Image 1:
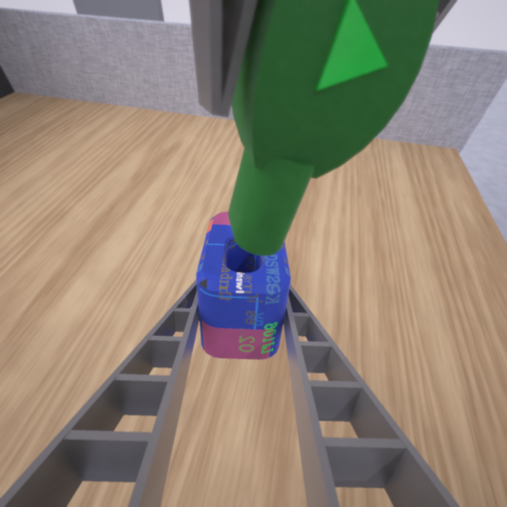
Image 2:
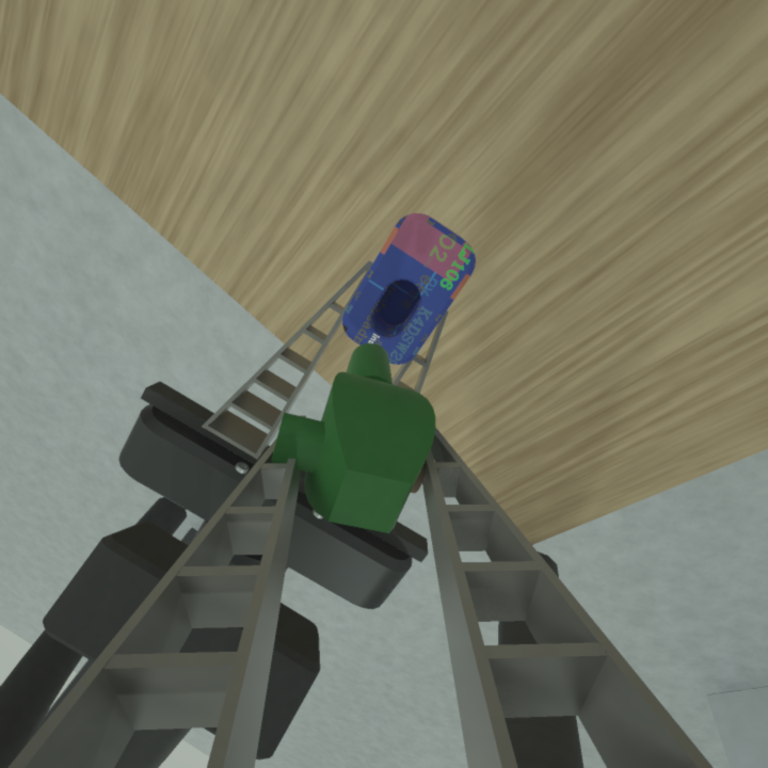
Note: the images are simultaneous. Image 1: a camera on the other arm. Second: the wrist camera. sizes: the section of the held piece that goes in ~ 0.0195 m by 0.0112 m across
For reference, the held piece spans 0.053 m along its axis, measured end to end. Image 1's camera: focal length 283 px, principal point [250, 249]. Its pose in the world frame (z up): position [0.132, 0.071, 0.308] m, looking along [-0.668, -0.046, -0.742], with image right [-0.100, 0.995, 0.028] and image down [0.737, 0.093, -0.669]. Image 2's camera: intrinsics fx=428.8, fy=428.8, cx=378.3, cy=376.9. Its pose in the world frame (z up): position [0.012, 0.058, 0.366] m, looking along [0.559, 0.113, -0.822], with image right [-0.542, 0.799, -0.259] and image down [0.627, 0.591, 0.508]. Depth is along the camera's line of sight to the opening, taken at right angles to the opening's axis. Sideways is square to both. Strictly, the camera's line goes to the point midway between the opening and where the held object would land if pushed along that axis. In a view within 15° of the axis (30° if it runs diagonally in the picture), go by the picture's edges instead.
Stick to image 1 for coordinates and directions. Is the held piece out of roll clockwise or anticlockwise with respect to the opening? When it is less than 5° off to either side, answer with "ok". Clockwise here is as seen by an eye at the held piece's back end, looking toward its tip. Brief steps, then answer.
Across its tip, its midline runs from [231, 228] to [273, 232]
Matched to the opening, that would run from [231, 225] to [274, 235]
So it's rolled about 13° anticlockwise
Answer: anticlockwise

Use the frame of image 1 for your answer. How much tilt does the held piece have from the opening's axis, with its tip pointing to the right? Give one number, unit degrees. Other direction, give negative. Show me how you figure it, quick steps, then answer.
Tip at [253, 230]
30 mm back along its center line: [299, 89]
If it were straight, that would be at [262, 82]
The difference has a component of 36.6 px to the right
At about 5.75 px/mm, that's 36.6 / 5.75 = 6.4 mm
Its back end leans asin(6.4 / 30) = 12° that way, so its tip points to the left
Answer: -12

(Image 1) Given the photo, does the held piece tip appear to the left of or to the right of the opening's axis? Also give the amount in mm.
2.1 mm right

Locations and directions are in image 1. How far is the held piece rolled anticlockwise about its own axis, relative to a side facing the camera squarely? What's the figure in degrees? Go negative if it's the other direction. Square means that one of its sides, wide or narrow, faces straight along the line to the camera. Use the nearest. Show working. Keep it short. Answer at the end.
Across its tip, its midline runs from [231, 228] to [273, 232]
Square to the camera, that would run from [231, 223] to [274, 237]
So it's rolled about 23° anticlockwise
Answer: 23

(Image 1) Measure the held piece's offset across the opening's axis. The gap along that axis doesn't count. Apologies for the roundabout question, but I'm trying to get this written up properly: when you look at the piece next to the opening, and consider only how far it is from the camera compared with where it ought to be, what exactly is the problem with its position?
It's too close to the camera

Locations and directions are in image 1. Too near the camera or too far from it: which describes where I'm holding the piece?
Too near the camera.

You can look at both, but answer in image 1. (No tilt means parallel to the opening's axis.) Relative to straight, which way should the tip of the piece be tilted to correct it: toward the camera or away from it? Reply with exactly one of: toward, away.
toward

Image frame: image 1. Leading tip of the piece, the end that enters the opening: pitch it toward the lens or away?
Toward the lens

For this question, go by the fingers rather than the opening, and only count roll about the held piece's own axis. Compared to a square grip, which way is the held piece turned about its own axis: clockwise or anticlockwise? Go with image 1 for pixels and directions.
clockwise
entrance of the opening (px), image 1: [244, 251]
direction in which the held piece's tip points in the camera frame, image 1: [-0.26, 0.77, 0.58]
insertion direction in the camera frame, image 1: [-0.05, 0.82, 0.57]
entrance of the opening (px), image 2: [395, 309]
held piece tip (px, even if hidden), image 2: [365, 371]
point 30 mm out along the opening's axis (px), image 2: [384, 333]
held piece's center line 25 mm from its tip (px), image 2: [366, 418]
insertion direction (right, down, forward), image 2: [0.13, -0.35, 0.93]
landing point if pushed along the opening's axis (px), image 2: [373, 353]
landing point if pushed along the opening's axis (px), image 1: [249, 286]

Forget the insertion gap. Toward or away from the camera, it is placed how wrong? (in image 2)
Too far away from the camera
